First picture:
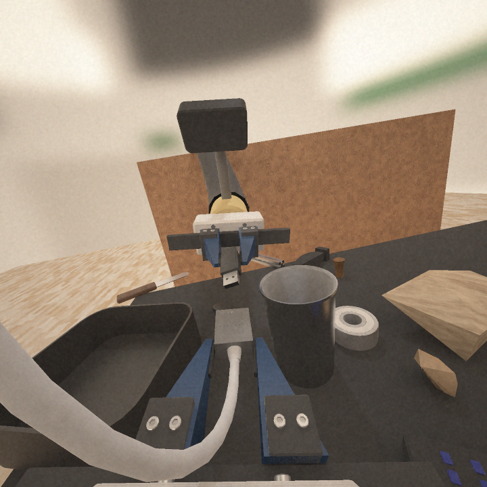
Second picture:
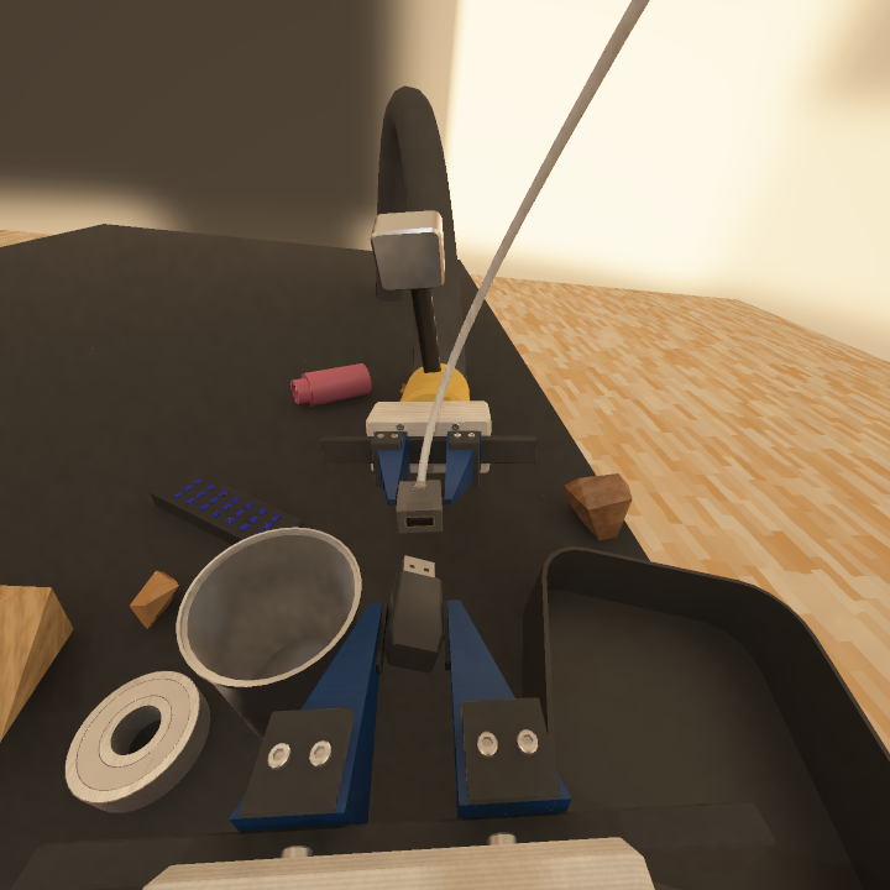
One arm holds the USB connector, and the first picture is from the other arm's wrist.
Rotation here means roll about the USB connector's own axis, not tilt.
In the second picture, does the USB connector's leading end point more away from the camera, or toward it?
away
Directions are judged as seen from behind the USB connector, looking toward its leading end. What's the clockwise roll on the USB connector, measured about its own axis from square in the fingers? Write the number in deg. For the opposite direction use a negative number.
19
